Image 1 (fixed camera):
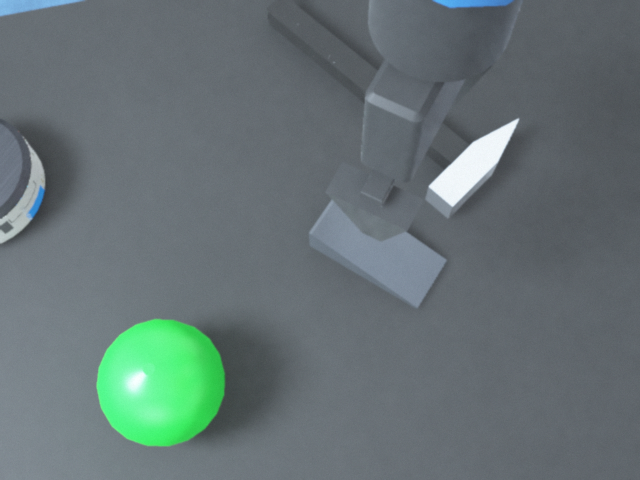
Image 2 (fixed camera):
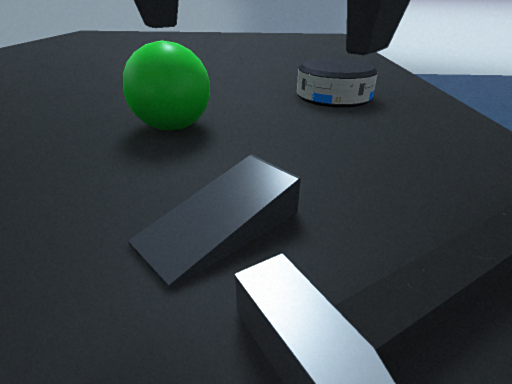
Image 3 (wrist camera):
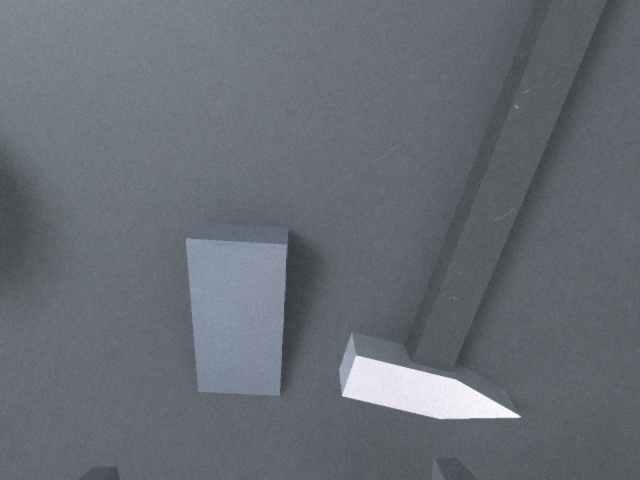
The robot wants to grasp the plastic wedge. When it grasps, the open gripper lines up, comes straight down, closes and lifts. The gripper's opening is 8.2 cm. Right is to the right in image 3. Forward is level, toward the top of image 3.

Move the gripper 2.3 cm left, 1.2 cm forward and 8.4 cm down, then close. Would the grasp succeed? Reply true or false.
true

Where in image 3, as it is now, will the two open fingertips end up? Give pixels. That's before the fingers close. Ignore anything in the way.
[135, 302] and [331, 298]

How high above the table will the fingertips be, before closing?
0.7 cm
